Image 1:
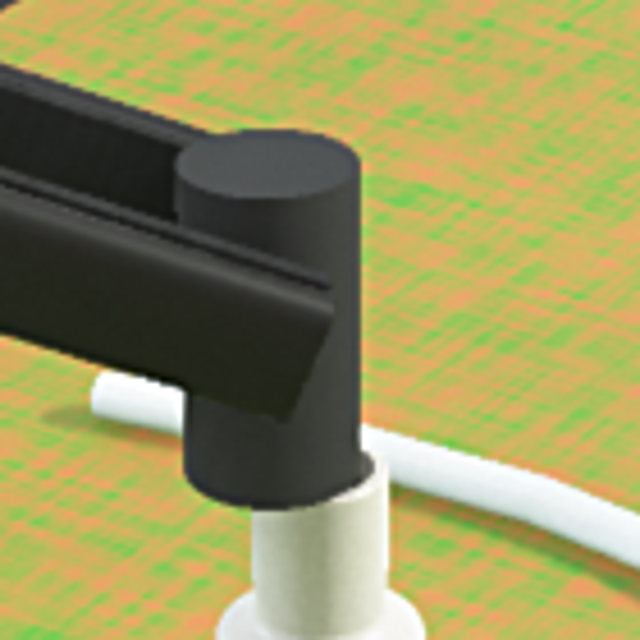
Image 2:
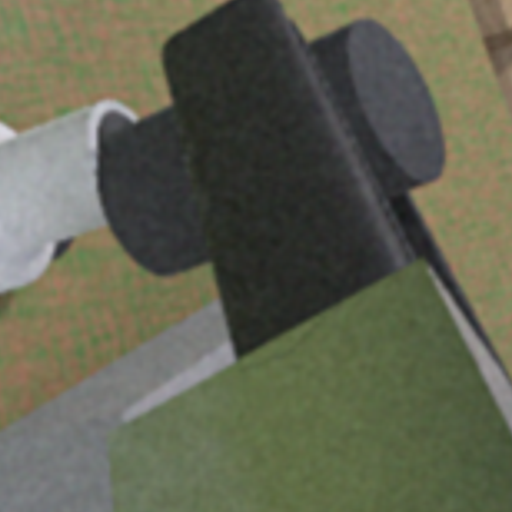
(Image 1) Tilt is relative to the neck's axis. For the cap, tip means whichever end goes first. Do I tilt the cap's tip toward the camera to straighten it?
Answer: No.
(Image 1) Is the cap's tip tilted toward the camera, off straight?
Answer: Yes.
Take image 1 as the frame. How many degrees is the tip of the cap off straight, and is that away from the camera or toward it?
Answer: 4°, toward the camera
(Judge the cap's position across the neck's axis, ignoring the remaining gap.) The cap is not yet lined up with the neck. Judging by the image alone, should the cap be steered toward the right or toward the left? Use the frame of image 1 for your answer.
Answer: Toward the right
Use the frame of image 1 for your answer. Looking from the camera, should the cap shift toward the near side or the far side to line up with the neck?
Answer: Far side
